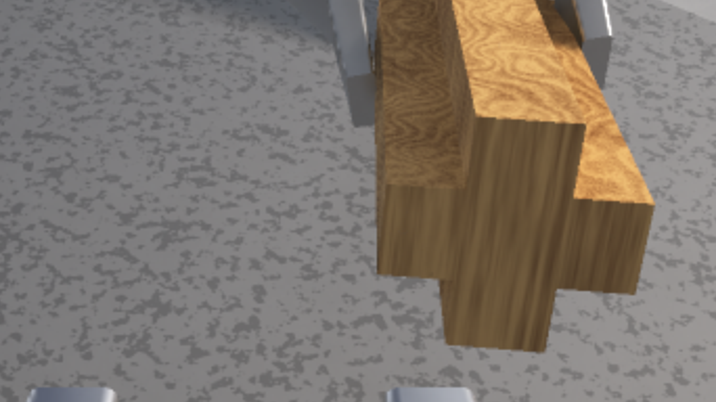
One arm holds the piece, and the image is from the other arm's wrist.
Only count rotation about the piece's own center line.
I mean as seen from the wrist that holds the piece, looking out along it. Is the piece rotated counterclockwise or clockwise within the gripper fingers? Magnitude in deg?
Counterclockwise, 12.3°
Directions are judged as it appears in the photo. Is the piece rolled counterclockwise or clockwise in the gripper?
Clockwise
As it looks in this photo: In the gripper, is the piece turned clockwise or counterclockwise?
Clockwise
